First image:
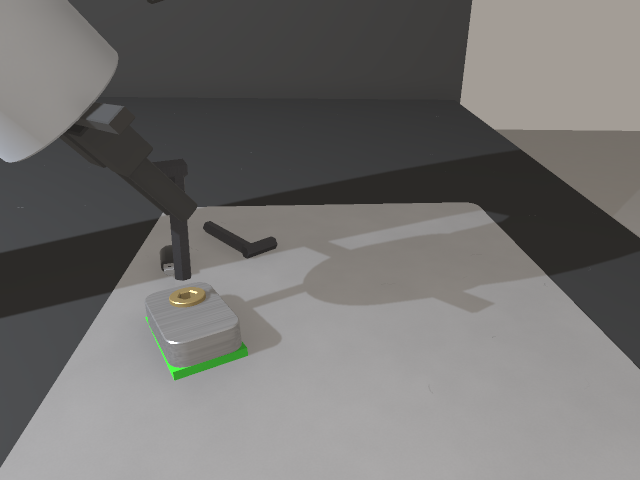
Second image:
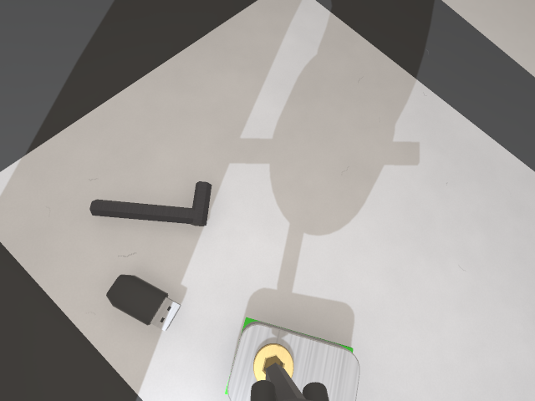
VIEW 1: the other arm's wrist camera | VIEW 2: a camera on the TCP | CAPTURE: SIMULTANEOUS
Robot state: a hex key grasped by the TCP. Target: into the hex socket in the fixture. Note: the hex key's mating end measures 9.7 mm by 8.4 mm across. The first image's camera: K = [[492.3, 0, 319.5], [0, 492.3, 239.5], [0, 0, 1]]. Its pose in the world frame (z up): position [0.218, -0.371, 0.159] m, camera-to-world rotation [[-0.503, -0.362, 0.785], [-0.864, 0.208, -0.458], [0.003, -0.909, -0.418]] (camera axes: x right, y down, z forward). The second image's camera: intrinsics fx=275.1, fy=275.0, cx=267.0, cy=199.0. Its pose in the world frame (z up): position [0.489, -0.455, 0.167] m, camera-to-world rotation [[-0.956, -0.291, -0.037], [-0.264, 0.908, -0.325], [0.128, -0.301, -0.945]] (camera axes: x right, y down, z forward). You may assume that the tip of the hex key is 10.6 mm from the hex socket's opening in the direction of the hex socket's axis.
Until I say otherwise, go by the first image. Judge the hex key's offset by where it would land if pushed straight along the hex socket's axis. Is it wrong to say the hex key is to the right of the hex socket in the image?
Yes

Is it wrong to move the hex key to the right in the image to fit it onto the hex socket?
No

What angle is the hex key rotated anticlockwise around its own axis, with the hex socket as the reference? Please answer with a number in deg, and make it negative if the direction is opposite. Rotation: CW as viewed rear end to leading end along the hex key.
12.7

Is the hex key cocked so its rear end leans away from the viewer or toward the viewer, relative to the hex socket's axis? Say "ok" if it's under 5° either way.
ok
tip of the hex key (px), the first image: (183, 277)
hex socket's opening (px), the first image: (187, 294)
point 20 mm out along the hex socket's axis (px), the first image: (182, 261)
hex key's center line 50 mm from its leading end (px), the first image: (176, 187)
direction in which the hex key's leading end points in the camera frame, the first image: [-0.02, 0.94, 0.34]
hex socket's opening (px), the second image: (273, 366)
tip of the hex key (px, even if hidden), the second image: (275, 374)
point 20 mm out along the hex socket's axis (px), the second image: (277, 379)
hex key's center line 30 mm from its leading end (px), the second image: (284, 393)
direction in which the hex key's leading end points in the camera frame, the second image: [-0.08, 0.37, 0.92]
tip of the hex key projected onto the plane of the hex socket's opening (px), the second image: (273, 368)
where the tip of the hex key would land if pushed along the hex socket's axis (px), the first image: (185, 295)
